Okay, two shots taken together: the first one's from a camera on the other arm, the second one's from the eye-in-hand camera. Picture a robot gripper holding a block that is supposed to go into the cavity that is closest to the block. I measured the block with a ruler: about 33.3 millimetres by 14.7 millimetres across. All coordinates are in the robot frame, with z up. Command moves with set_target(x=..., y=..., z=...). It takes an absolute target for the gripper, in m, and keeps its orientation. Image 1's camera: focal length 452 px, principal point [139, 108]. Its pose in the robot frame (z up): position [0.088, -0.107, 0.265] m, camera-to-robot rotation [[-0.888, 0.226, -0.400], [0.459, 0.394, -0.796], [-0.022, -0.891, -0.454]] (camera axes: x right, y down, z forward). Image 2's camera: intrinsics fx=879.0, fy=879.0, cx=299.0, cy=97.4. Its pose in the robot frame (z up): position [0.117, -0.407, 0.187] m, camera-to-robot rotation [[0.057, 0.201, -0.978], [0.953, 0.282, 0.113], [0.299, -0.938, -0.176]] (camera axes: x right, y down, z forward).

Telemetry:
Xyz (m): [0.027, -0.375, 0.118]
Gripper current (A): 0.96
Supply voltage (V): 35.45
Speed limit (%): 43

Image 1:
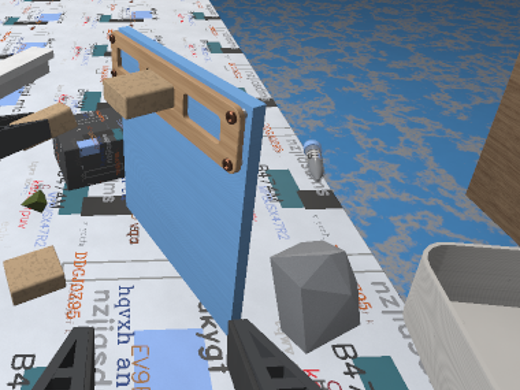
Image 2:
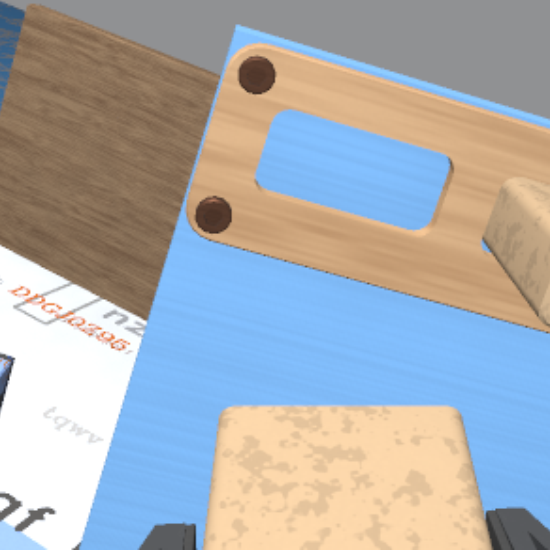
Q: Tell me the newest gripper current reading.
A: 0.96 A

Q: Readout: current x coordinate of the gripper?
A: 0.027

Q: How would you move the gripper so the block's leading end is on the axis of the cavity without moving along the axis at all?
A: set_target(x=0.027, y=-0.376, z=0.144)
